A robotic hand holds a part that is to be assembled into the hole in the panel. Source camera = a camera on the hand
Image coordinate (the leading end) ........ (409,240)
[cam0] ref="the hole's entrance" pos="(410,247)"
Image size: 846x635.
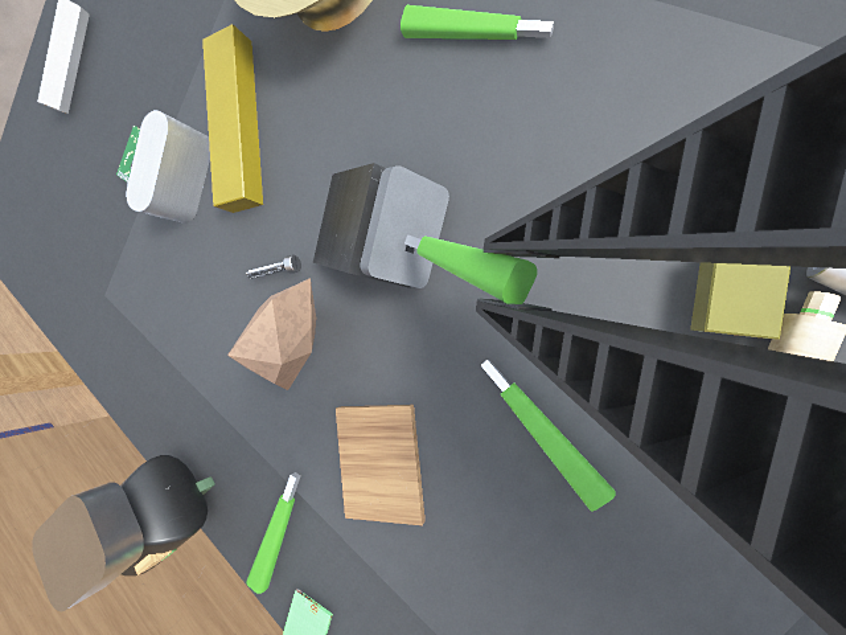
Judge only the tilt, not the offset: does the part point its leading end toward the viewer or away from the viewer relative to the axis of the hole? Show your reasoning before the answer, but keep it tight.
Leading end at (409,240)
50 mm back along its center line: (476,266)
If it were straight, that would be at (495,248)
The difference has a component of 14.5 px toward the viewer
At about 2.34 px/mm, that's 14.5 / 2.34 = 6.2 mm
Its tail end leans asin(6.2 / 50) = 7° that way, so its leading end points away from the viewer
Final answer: Away
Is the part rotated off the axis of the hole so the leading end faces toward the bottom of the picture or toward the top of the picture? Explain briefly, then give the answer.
Leading end at (409,240)
50 mm back along its center line: (476,266)
If it were straight, that would be at (495,248)
The difference has a component of 20.2 px toward the bottom of the picture
At about 3.3 px/mm, that's 20.2 / 3.3 = 6.1 mm
Its tail end leans asin(6.1 / 50) = 7° that way, so its leading end points toward the top of the picture
Final answer: Up
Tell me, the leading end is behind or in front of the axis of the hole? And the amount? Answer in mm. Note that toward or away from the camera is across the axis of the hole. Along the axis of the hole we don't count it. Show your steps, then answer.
Leading end at (409,240), hole at (410,247)
Gap along the axis ≈ 2.0 mm
Pushed straight in, it lands at (407,240)
Its miss has a component of 4.0 px toward the viewer
Scale that way ≈ 1.98 px/mm
Offset = 4.0 / 1.98 = 2.0 mm
Final answer: 2.0 mm in front
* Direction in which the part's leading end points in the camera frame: [-0.44, -0.33, 0.83]
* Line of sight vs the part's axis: 26 degrees
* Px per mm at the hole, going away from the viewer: 2.0
